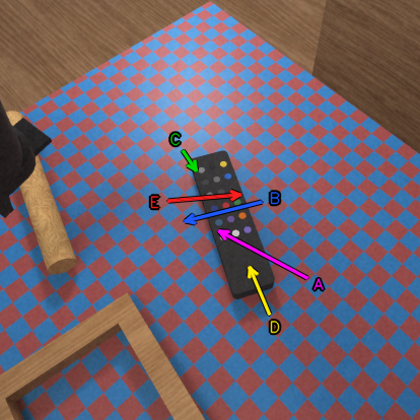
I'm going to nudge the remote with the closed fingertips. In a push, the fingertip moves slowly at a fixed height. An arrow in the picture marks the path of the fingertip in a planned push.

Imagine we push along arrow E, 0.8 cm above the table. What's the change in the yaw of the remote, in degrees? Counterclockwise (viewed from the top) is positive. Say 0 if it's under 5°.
-30
